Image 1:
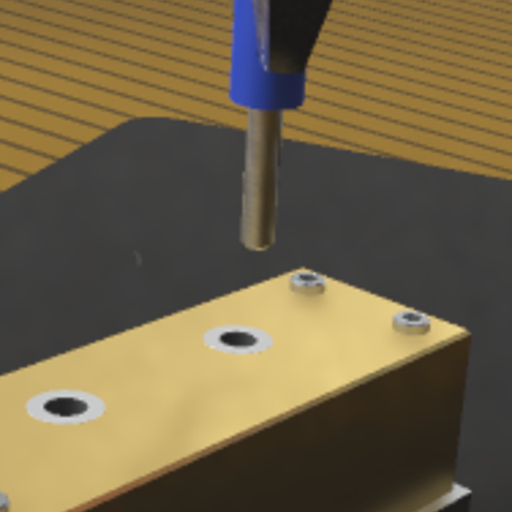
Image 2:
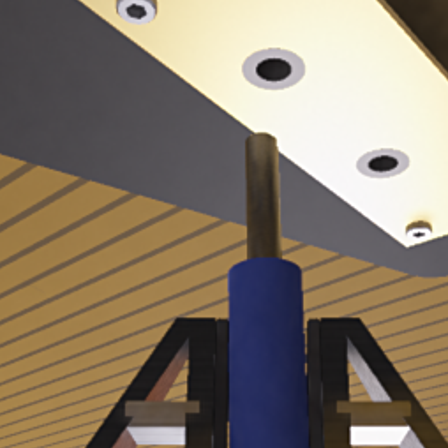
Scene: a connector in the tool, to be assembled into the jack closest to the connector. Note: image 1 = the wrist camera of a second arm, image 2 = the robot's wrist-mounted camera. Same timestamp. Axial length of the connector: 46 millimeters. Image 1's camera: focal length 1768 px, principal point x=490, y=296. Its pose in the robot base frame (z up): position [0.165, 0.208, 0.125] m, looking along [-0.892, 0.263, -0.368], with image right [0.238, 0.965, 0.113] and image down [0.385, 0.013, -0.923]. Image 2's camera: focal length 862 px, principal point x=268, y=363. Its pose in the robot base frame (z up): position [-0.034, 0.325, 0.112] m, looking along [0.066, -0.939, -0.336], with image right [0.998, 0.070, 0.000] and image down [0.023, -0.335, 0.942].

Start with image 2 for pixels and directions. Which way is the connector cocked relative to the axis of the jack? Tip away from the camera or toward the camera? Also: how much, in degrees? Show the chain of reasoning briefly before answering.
Tip at x=261, y=138
30 mm back along its center line: x=267, y=373
If it were straight, that would be at x=260, y=373
The difference has a component of 0.7 px away from the camera
At about 2.98 px/mm, that's 0.7 / 2.98 = 0.2 mm
Its back end leans asin(0.2 / 30) = 0° that way
Answer: 0°
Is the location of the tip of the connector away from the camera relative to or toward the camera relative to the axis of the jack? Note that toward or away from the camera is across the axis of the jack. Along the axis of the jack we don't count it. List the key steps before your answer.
Image 2: tip at x=261, y=138, jack at x=273, y=69
Image 1: tip at x=257, y=245, jack at x=238, y=339
Let g be the gap along the axis, d the offset away from image 2's camera, and s the offset to the right in image 2
s ≈ -1.5 mm
In image 2 it looks 7.8 mm out along the axis: 0.78 g + 0.62 d + 0.01 s = 7.8
In image 1 it looks 1.4 mm across the axis (right is positive): -0.98 d + 0.21 s = 1.4
Solving: g = 11.4 mm, d = -1.7 mm
Answer: toward
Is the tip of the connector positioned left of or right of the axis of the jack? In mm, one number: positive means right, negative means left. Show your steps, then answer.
Tip at x=261, y=138, jack at x=273, y=69
Gap along the axis ≈ 11.4 mm
Pushed straight in, it lands at x=261, y=60
Its miss has a component of 12.2 px left
Scale that way ≈ 7.93 px/mm
Offset = 12.2 / 7.93 = 1.5 mm
Answer: -1.5
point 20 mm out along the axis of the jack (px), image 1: x=248, y=180
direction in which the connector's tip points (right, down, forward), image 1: [-0.11, 0.91, 0.39]
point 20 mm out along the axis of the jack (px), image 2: x=274, y=208
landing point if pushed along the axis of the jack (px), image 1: x=250, y=334
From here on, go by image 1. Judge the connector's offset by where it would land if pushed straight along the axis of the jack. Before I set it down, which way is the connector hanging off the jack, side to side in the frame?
Right
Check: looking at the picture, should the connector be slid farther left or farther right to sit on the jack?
Farther left
